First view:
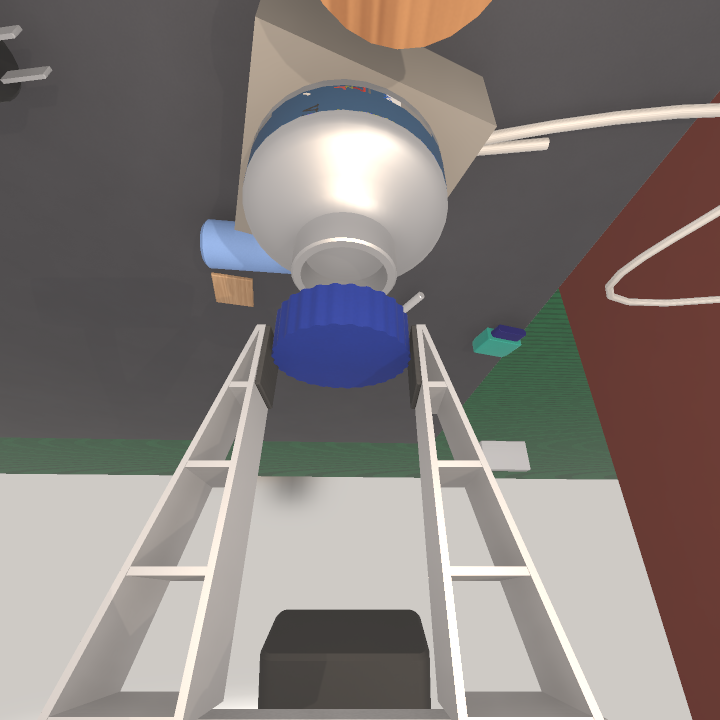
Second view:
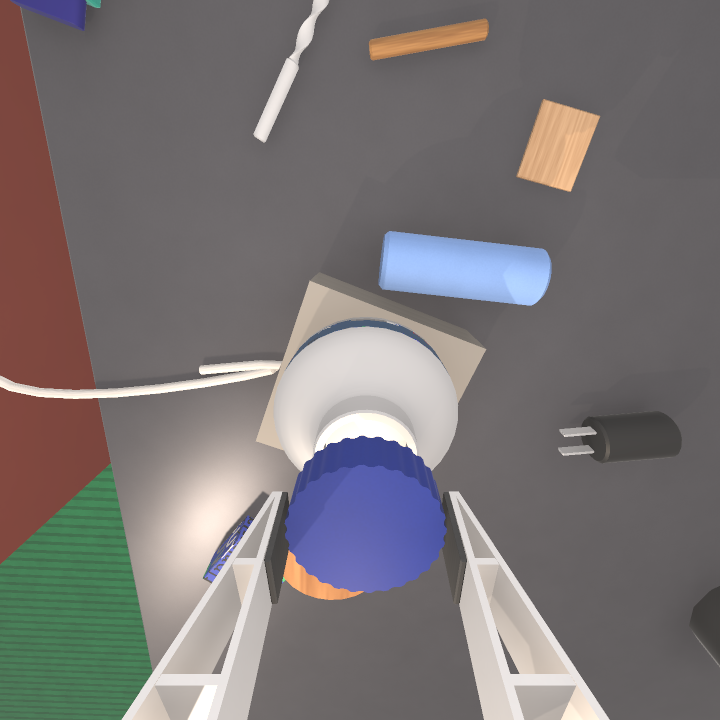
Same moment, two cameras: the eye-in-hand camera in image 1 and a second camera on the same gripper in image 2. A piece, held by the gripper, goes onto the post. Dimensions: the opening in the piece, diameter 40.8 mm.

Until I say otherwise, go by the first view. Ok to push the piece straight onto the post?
Yes. It's lined up and straight, so push it straight on.
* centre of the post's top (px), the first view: [344, 278]
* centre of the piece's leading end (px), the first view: [342, 325]
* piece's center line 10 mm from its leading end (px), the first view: [342, 350]
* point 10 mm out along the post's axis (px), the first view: [343, 300]
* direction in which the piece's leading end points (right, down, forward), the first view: [0.00, -0.88, 0.47]
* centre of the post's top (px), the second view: [365, 458]
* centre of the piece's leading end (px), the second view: [365, 498]
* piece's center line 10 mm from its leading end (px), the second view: [365, 522]
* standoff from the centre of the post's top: 20.6 mm
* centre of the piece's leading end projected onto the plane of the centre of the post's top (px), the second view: [365, 459]
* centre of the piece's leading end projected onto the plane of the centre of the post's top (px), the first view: [344, 278]
